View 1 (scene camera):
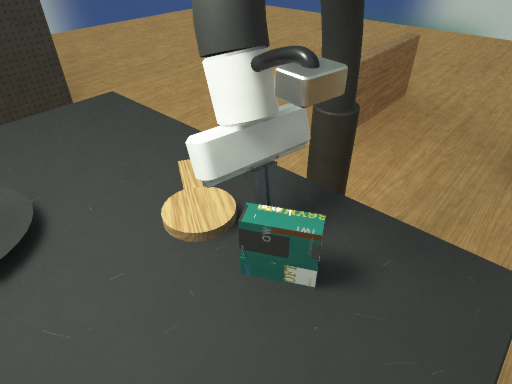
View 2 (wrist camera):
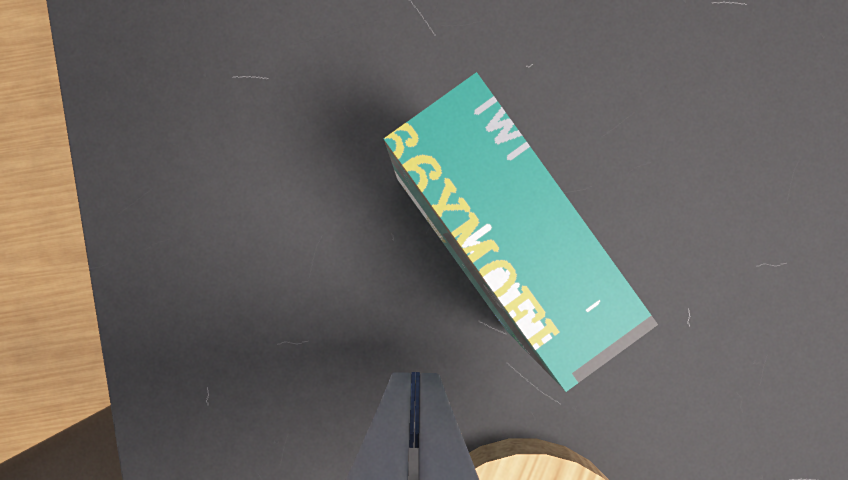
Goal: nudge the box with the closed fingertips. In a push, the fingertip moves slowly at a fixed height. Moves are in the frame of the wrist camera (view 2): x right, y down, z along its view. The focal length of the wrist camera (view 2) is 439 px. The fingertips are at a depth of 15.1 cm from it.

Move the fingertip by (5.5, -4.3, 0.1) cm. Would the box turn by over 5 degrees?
Yes.
